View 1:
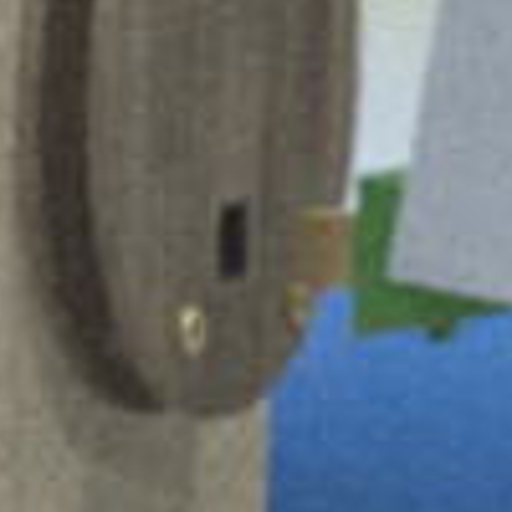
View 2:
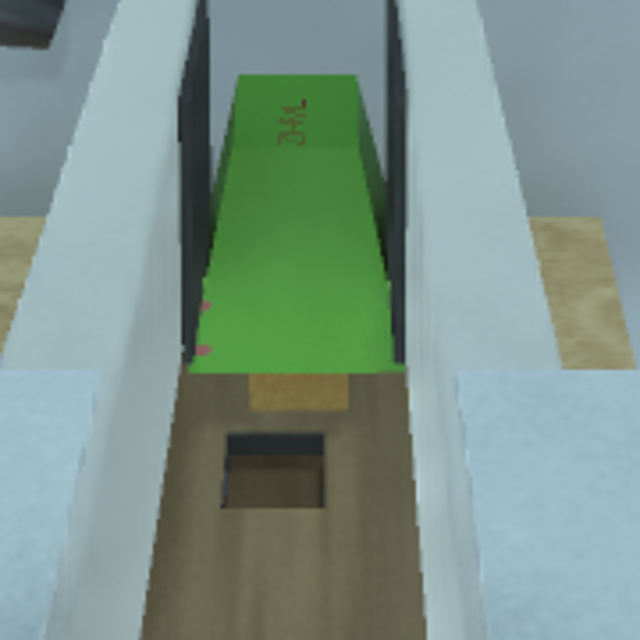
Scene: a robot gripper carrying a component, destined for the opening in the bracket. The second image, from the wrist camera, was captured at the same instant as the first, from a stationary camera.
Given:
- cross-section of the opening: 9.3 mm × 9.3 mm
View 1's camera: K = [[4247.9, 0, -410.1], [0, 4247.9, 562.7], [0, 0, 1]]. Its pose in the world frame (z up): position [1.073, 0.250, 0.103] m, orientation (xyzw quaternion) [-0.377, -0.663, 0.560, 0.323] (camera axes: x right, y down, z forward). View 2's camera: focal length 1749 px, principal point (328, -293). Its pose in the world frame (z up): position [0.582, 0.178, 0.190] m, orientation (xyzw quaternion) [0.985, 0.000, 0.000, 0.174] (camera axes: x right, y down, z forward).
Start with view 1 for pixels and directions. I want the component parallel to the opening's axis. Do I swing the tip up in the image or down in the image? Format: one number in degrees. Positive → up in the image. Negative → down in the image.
0

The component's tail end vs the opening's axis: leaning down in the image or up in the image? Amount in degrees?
0°

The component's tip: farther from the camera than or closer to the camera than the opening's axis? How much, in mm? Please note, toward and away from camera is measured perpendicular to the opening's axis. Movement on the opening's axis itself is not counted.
2.5 mm closer

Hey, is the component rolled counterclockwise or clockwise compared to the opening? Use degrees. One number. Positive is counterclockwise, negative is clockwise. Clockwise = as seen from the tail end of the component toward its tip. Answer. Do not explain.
0
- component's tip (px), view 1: (308, 248)
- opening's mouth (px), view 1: (233, 241)
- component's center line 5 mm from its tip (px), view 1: (347, 249)
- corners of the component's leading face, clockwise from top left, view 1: (296, 215), (321, 210), (320, 280), (295, 285)
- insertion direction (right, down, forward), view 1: [-0.86, -0.09, 0.50]
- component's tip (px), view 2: (300, 377)
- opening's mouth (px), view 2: (274, 469)
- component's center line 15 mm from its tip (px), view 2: (298, 246)
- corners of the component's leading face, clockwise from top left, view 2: (256, 346), (345, 346), (345, 410), (252, 411)
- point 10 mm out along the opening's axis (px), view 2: (273, 385)
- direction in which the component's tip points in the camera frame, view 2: [0.01, 0.94, 0.35]
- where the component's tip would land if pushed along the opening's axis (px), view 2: (300, 469)
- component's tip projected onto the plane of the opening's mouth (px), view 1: (225, 243)
